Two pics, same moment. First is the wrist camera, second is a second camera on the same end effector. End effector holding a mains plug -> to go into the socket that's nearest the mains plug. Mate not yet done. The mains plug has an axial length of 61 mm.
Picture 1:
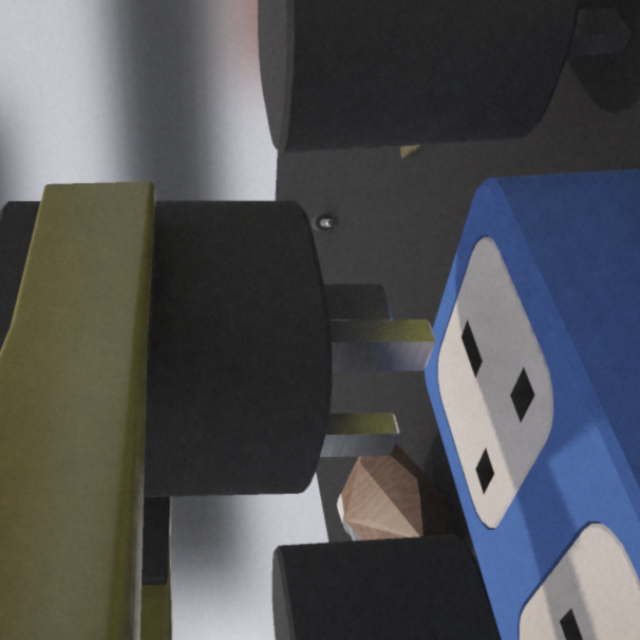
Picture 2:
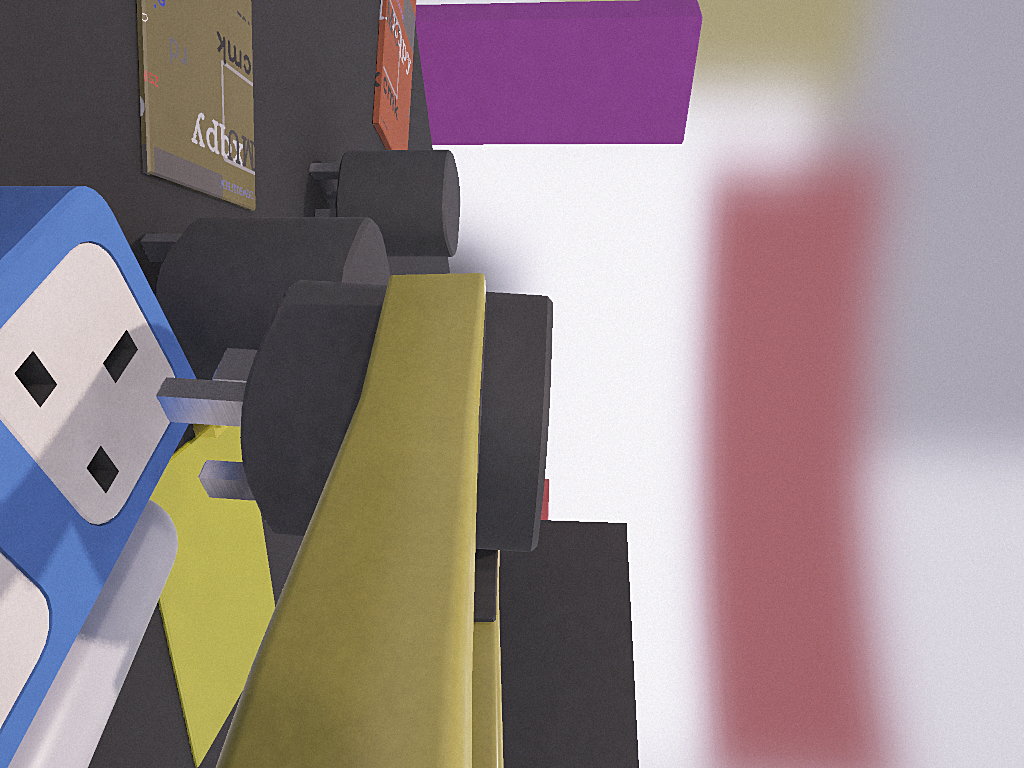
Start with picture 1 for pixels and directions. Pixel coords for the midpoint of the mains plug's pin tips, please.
[396, 344]
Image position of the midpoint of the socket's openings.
[484, 385]
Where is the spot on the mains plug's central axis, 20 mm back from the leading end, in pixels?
[270, 345]
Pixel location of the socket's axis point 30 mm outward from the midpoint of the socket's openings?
[299, 396]
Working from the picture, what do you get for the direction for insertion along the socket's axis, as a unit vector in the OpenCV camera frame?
[1.00, -0.06, 0.00]
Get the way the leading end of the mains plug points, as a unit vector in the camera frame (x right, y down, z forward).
[1.00, -0.01, 0.05]
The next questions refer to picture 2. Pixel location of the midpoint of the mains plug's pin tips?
[206, 400]
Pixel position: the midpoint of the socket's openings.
[100, 385]
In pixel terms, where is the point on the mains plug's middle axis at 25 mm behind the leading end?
[343, 409]
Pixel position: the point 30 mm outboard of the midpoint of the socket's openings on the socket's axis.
[271, 389]
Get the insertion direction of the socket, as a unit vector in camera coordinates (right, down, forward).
[-1.00, -0.02, 0.07]
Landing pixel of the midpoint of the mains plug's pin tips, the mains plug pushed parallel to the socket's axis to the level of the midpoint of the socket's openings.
[129, 398]
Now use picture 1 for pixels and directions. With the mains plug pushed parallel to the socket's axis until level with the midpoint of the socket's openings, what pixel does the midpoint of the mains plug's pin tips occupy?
[488, 338]
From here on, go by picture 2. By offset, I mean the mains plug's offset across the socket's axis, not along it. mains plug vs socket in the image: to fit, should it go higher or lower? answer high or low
high
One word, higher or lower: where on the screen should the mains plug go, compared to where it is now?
higher
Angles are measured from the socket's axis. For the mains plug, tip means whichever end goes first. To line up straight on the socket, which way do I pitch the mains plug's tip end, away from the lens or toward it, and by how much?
Away from the lens, 3°
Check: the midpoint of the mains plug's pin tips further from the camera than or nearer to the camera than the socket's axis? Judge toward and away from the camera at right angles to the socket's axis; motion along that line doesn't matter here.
further
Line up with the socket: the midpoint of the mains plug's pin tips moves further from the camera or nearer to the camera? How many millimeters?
7.9 mm nearer
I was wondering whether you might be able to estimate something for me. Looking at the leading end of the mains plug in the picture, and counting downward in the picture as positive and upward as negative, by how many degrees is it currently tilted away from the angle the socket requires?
-3°
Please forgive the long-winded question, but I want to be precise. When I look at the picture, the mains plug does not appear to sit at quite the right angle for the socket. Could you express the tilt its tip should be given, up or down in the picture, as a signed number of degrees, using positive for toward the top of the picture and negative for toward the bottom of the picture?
-3°
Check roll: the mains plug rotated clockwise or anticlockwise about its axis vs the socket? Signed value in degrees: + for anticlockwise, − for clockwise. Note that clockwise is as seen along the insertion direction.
+2
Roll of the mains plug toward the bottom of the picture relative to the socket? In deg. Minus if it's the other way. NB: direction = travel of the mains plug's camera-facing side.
+2
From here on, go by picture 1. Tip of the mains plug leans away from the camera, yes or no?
Yes
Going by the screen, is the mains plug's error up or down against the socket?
The error is up on the screen.
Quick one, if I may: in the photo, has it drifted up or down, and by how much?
Up, 7.3 mm
